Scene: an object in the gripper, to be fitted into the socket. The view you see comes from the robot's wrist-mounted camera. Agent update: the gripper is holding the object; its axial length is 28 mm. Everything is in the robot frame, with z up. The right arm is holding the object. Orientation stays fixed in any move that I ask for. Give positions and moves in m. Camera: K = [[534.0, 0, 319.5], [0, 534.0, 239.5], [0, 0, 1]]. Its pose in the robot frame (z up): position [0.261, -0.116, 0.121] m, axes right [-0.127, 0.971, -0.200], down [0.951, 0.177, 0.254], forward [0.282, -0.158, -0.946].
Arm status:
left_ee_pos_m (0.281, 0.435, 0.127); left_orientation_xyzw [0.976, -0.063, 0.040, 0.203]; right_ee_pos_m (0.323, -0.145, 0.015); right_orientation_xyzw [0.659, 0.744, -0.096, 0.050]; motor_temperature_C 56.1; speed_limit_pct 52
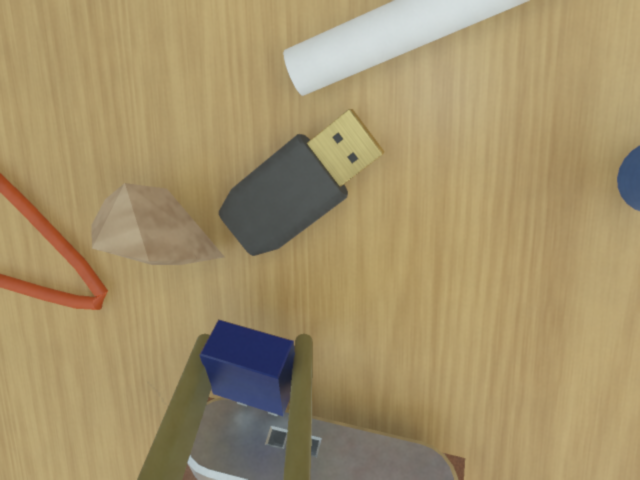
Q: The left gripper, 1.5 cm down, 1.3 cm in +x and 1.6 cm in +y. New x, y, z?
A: (0.294, 0.451, 0.112)
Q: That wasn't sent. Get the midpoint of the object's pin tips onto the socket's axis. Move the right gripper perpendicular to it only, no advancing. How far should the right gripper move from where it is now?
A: (0.003, 0.010, 0.005)
